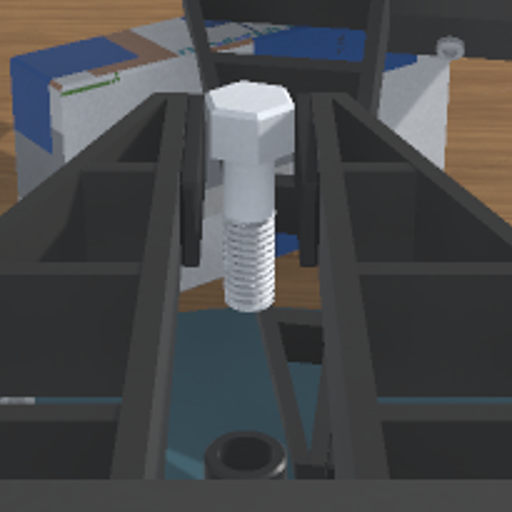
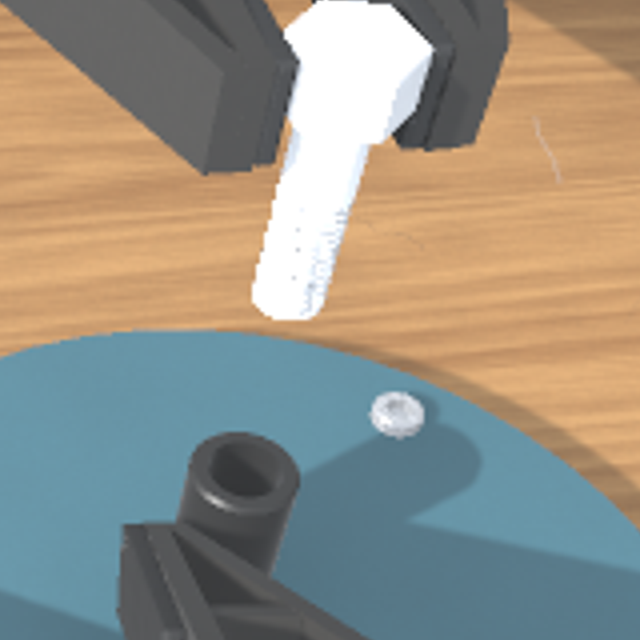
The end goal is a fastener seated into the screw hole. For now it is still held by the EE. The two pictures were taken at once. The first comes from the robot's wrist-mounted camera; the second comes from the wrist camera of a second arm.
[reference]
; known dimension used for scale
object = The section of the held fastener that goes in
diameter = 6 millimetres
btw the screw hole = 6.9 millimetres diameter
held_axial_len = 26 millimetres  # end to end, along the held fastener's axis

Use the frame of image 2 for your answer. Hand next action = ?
It's lined up and straight, so slide it straight in.
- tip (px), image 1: (249, 299)
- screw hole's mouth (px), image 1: (245, 453)
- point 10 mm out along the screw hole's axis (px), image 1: (245, 383)
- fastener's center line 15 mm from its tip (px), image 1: (249, 183)
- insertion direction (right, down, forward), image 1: [0.00, 0.93, 0.38]
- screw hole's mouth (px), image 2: (245, 469)
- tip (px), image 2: (287, 298)
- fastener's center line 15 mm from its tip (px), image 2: (327, 152)
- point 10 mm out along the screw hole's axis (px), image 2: (265, 394)
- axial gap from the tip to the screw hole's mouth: 22 mm
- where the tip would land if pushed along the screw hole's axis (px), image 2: (241, 470)
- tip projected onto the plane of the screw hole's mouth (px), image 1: (248, 453)

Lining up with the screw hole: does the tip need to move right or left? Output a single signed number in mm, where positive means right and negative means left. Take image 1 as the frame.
0
